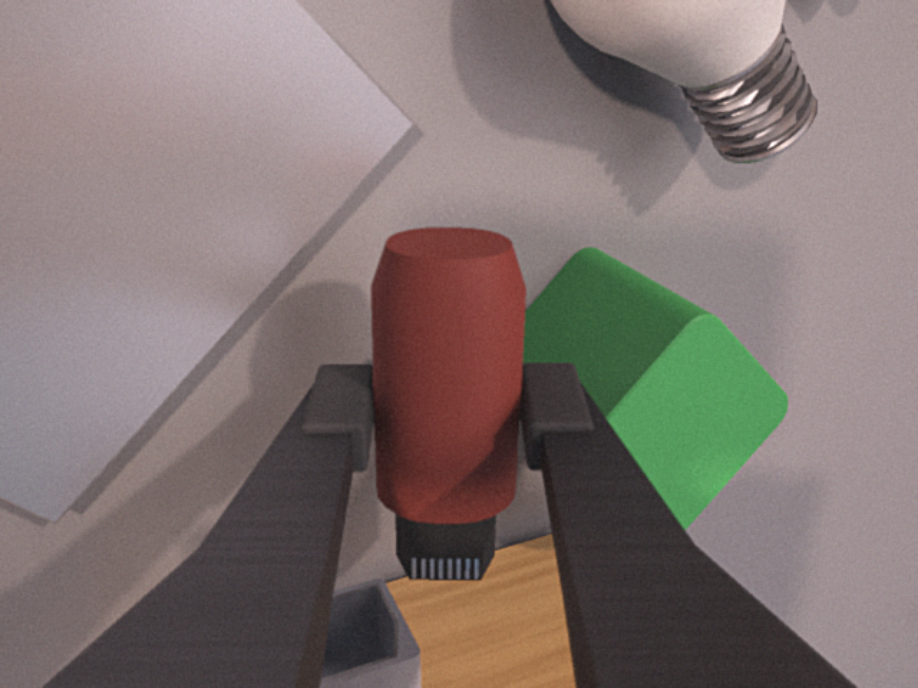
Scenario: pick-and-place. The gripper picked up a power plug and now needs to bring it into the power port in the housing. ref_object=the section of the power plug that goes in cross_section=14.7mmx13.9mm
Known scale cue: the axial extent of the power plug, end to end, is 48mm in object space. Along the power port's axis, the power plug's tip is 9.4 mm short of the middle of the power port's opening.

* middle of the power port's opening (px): [343, 631]
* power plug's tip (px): [445, 551]
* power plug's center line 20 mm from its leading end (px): [446, 435]
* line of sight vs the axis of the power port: 45 degrees
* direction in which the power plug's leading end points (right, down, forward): [-0.01, 0.92, 0.40]
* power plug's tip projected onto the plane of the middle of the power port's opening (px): [445, 598]
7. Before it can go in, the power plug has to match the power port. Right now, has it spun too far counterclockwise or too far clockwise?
clockwise
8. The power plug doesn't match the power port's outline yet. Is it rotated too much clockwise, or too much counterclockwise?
It's rotated too much clockwise.
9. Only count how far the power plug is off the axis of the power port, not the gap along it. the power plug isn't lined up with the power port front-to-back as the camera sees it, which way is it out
back, away from the camera
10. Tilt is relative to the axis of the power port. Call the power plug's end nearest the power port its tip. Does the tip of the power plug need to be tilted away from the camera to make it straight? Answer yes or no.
yes
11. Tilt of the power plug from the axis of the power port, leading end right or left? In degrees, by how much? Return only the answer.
1 degree left
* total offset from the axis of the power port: 16.6 mm
